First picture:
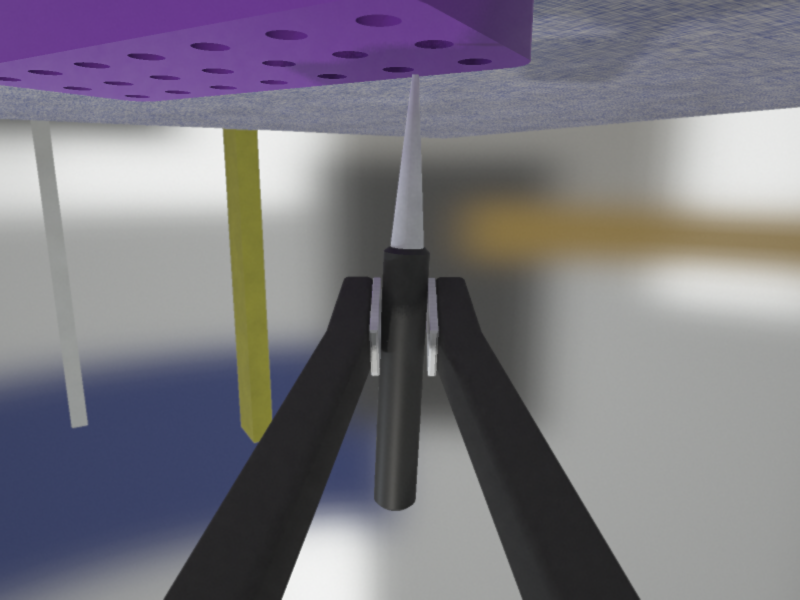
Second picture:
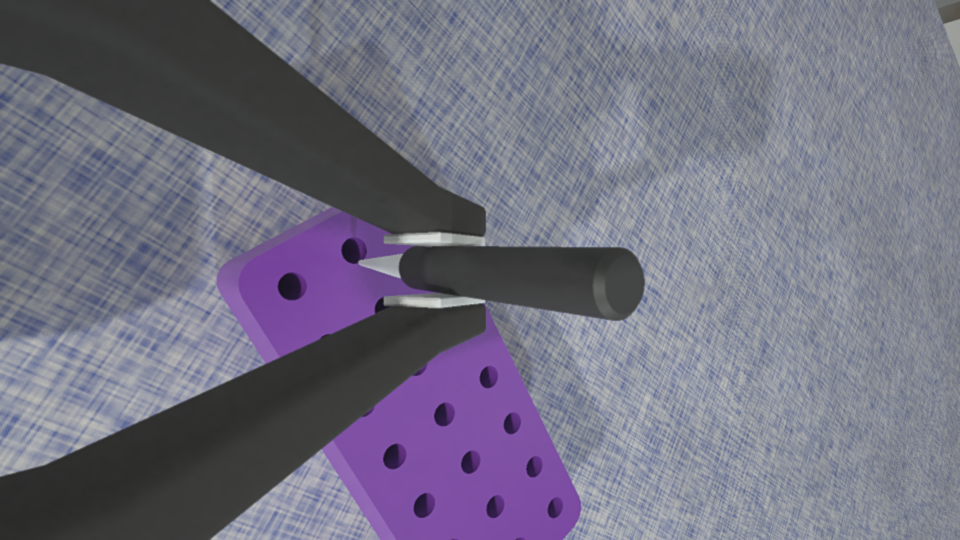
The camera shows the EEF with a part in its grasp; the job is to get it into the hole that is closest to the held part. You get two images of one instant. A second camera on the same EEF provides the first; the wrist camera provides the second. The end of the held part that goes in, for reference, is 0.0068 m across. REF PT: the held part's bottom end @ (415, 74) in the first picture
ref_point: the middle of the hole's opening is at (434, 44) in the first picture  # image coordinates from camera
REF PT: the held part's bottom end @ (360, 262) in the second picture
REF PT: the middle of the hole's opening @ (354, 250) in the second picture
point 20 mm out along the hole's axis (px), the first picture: (432, 153)
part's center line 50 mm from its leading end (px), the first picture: (403, 326)
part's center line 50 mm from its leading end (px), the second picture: (456, 270)
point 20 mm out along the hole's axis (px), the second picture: (383, 248)
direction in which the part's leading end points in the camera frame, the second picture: [-0.56, -0.04, 0.83]
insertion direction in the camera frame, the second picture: [-0.56, 0.00, 0.83]
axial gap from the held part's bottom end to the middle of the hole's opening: 5.5 mm
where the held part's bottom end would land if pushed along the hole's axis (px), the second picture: (353, 262)
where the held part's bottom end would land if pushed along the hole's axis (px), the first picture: (415, 44)
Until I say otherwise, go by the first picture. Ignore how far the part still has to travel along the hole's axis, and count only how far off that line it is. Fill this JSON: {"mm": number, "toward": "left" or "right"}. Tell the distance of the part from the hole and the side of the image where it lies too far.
{"mm": 3.4, "toward": "left"}
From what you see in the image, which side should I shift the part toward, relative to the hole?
The right
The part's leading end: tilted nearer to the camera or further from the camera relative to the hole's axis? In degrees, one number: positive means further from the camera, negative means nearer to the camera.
0.0
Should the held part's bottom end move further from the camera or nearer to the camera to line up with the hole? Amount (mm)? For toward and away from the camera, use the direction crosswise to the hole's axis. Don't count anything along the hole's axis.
further, 0.3 mm
